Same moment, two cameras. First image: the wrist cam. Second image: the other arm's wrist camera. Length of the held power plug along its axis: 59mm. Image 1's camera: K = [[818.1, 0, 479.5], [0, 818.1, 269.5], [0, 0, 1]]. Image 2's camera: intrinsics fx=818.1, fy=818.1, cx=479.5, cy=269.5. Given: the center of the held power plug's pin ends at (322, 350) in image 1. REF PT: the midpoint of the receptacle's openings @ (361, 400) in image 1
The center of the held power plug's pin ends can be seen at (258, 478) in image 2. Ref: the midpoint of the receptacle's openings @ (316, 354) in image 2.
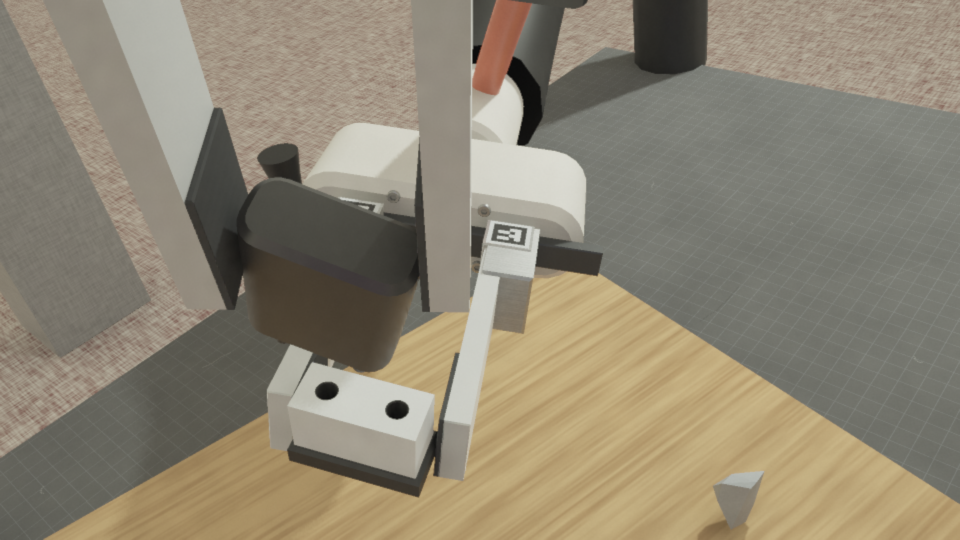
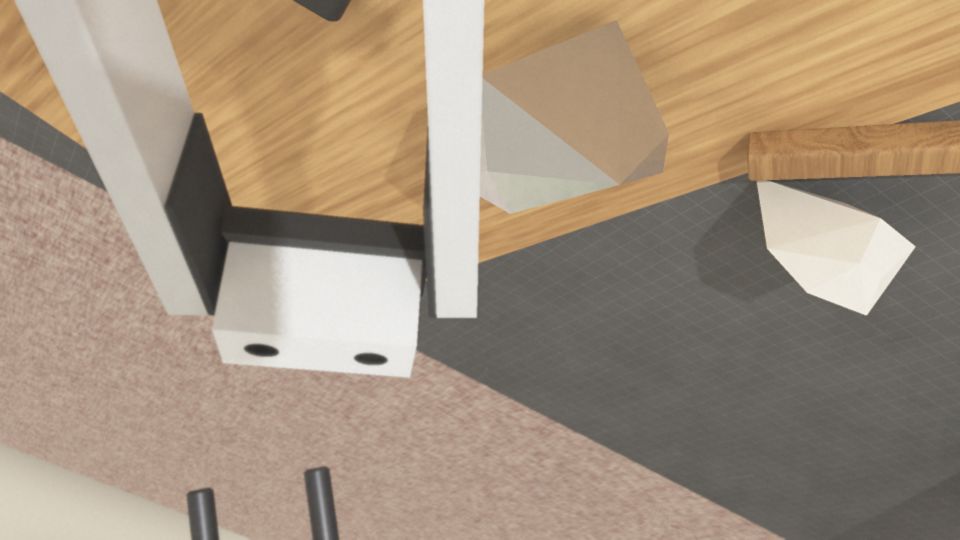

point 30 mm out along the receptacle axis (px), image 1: (355, 320)
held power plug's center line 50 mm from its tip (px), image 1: (331, 256)
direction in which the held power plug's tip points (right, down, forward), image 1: [-0.20, 0.42, 0.88]
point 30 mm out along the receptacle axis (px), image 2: (293, 530)
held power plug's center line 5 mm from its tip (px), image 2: (262, 509)
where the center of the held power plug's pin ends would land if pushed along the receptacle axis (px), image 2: (276, 360)
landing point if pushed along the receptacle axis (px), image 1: (329, 405)

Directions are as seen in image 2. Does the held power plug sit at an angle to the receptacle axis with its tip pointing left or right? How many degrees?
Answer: left, 15°

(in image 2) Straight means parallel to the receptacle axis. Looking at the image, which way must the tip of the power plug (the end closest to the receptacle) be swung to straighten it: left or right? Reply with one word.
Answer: right

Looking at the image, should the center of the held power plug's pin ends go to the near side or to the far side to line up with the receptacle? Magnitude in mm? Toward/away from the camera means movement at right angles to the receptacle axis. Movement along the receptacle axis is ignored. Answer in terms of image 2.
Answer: near side, 5 mm

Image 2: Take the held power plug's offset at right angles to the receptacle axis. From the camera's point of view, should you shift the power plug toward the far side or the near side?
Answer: The near side

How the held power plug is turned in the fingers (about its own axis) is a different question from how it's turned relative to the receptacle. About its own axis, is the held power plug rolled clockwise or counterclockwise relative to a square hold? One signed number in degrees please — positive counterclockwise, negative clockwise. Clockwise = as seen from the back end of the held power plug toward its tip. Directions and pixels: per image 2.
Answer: -17

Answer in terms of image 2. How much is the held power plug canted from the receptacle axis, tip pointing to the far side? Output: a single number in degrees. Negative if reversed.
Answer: -16

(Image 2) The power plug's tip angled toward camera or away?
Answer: toward

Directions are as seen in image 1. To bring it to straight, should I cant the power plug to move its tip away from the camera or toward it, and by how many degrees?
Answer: Tip toward the camera, 22°

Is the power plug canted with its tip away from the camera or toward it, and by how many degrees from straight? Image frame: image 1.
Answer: Tip away from the camera, 22°
